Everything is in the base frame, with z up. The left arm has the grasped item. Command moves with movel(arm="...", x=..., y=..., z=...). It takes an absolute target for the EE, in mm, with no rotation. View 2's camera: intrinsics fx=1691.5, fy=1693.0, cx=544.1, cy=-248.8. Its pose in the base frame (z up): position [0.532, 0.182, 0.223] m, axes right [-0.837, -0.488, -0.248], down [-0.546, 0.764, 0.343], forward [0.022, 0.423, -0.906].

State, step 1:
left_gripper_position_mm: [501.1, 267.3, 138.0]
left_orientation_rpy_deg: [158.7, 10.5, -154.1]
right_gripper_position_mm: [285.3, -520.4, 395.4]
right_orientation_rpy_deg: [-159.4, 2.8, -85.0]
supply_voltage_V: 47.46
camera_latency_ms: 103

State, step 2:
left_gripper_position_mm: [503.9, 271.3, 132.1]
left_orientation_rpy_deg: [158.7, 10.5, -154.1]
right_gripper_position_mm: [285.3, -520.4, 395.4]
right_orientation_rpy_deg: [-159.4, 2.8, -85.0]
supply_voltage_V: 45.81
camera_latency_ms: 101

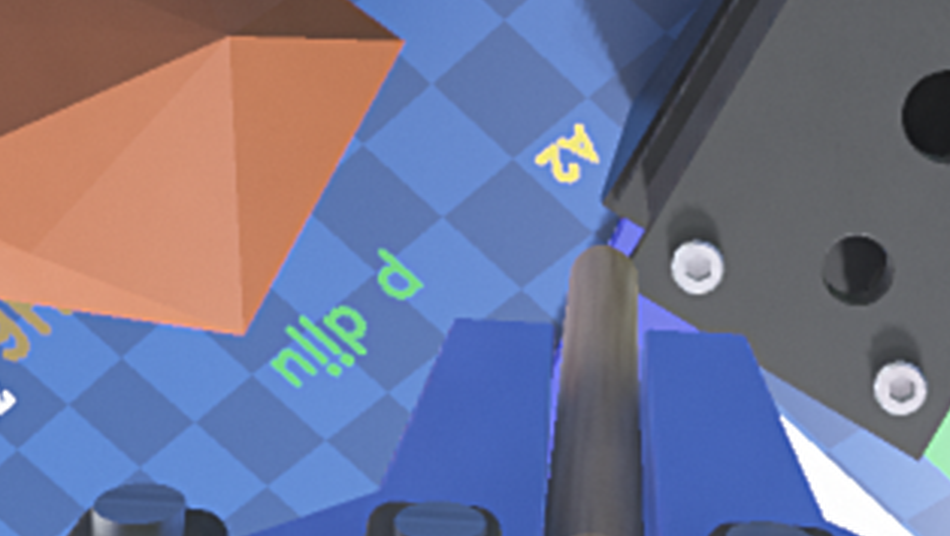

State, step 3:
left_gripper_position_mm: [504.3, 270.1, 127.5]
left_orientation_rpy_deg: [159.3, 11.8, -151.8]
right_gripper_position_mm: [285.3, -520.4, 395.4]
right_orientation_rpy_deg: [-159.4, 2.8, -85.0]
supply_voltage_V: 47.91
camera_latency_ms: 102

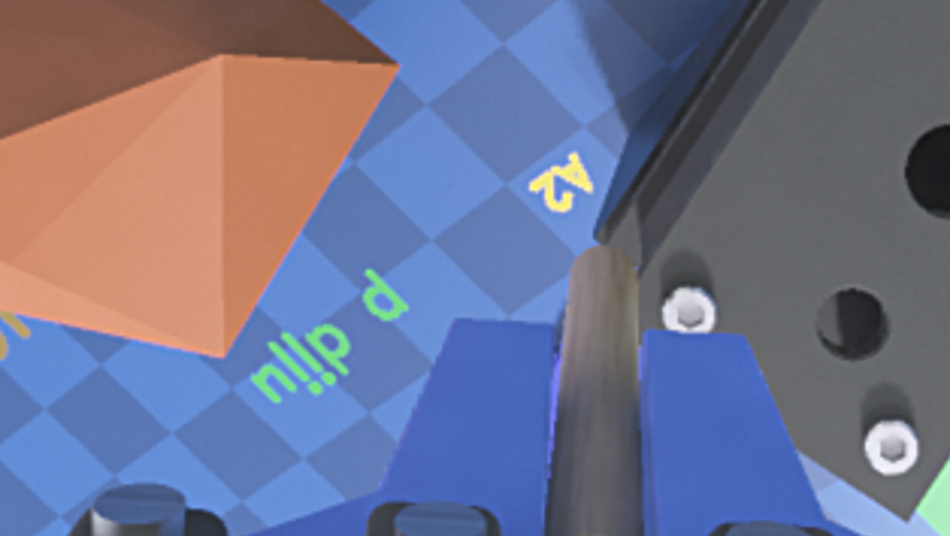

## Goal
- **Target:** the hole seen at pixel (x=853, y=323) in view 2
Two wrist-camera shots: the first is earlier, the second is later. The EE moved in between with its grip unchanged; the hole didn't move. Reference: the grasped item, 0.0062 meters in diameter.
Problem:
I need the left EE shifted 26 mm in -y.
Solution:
movel(arm="left", x=504.3, y=244.1, z=127.5)

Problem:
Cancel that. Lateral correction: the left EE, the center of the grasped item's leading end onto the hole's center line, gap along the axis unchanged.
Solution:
movel(arm="left", x=482.0, y=262.3, z=124.0)
